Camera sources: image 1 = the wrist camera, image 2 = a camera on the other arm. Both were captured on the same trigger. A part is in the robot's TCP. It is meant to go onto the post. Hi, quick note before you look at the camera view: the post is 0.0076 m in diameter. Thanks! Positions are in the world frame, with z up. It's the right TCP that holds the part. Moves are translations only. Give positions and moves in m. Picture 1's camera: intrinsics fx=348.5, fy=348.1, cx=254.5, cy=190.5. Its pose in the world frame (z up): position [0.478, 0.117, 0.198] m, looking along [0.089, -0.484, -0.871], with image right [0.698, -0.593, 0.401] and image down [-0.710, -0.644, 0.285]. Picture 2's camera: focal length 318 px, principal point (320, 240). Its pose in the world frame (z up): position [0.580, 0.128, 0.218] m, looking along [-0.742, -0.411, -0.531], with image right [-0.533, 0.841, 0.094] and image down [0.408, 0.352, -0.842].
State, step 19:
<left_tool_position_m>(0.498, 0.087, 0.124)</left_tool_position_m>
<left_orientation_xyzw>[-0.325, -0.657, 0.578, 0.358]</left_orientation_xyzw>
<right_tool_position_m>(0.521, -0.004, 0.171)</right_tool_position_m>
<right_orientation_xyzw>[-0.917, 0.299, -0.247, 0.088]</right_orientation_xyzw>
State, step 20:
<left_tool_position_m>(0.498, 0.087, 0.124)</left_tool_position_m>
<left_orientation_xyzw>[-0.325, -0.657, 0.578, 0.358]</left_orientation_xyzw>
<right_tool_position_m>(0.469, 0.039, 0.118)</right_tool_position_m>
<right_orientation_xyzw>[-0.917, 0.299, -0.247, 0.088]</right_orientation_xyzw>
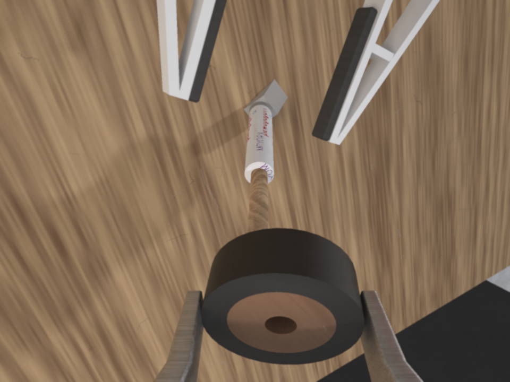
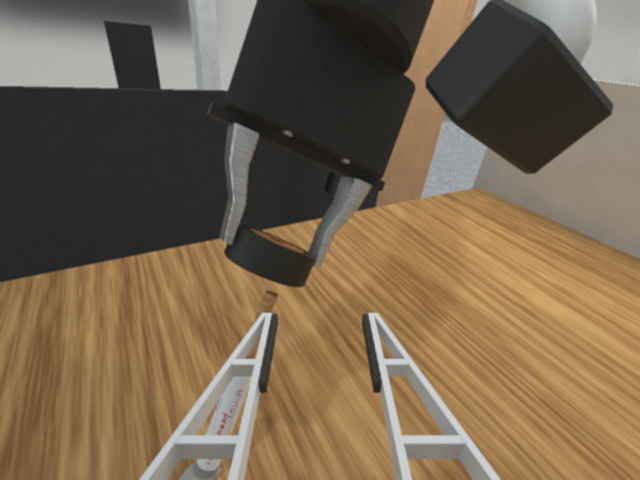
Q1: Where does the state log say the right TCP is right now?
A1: (0.469, 0.039, 0.118)
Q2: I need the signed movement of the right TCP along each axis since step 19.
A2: (-0.052, 0.043, -0.053)
